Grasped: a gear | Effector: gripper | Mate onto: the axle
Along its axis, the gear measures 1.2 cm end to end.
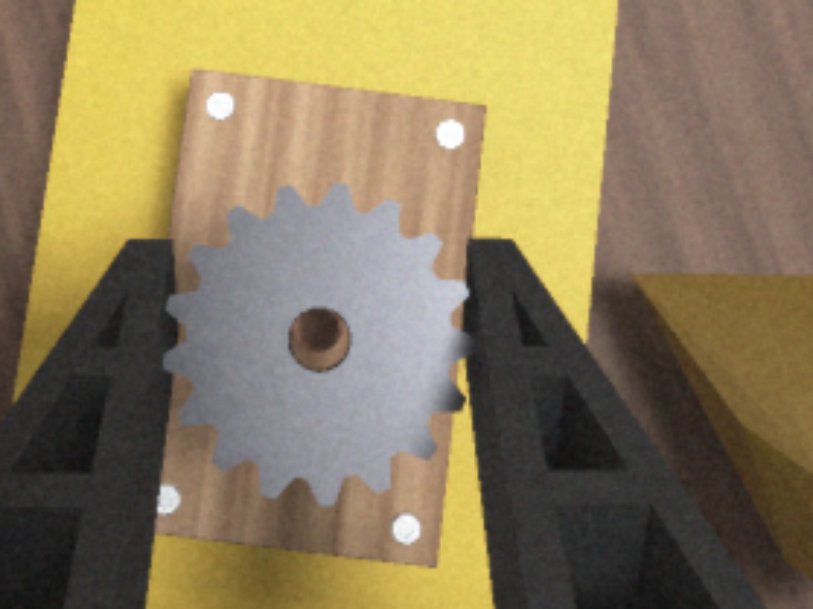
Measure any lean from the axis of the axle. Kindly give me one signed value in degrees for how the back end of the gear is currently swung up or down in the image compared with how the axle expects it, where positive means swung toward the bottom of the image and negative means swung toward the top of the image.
-4.6°
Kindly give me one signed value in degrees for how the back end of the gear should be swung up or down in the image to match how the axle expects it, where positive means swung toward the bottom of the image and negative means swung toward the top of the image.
+4.6°
